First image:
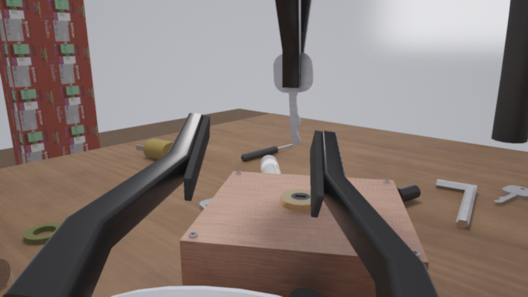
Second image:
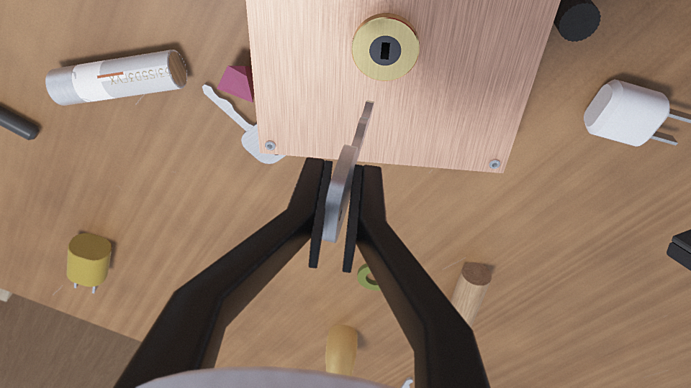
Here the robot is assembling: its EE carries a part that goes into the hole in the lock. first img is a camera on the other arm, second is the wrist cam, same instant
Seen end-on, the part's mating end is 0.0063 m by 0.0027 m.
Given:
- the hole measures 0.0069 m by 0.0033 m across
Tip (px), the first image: [296, 144]
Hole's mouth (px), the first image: [300, 196]
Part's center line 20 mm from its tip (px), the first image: [295, 112]
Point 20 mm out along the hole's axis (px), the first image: [301, 166]
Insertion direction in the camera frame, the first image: [0.00, 0.96, 0.26]
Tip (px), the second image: [370, 103]
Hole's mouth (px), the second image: [385, 50]
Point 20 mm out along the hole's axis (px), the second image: [384, 75]
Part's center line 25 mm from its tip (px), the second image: [354, 149]
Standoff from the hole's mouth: 33.1 mm
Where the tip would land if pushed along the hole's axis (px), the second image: [373, 59]
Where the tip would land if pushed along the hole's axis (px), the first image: [295, 193]
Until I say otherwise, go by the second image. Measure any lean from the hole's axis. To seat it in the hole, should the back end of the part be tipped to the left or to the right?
right
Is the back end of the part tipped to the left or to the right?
left
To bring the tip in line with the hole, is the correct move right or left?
Right
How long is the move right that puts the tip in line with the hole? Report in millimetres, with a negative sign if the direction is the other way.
4.2
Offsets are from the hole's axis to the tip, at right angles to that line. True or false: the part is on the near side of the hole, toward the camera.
False
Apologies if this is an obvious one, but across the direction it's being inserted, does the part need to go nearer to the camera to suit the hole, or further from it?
nearer
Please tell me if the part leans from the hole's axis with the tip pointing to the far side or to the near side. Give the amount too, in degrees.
Near side, 5°
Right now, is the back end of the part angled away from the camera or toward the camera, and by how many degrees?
Away from the camera, 5 degrees
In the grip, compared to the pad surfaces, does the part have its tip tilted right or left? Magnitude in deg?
Right, 8°
